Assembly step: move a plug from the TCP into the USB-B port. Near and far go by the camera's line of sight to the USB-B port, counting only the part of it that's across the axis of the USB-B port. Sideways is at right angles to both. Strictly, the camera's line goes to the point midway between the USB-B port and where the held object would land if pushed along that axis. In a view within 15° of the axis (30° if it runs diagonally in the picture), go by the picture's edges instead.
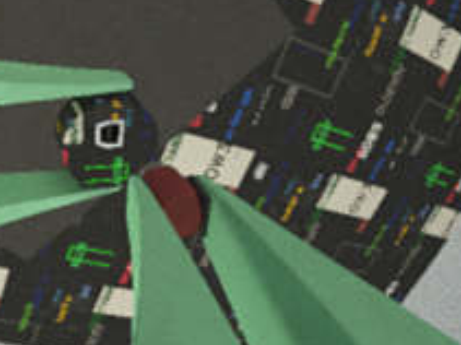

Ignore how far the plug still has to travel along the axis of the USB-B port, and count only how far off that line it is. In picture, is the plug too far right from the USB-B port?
Yes
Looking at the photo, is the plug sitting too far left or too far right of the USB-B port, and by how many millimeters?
Too far right, 5.1 mm
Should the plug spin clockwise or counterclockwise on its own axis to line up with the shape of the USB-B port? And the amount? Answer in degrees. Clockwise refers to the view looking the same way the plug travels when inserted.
Hard to tell from this view: probably between 32° clockwise and 4° clockwise. I'd look again from closer, or from another side.
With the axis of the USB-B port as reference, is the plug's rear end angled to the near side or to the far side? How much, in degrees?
15° to the near side
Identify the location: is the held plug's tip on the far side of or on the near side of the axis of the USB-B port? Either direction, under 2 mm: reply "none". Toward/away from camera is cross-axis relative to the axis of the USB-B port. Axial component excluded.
Far side
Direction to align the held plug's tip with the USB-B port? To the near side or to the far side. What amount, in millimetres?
3.5 mm to the near side
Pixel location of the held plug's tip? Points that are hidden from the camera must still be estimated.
[151, 174]
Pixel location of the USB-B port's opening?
[109, 134]
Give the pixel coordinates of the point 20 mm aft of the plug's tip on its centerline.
[167, 196]
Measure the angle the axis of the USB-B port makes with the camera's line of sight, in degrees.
32
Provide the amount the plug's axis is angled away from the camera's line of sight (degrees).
23
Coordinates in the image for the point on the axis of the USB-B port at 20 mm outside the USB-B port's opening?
[125, 161]
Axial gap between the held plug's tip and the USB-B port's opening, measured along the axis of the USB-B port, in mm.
29.0 mm
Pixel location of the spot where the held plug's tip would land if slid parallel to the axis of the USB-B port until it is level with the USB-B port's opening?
[125, 133]
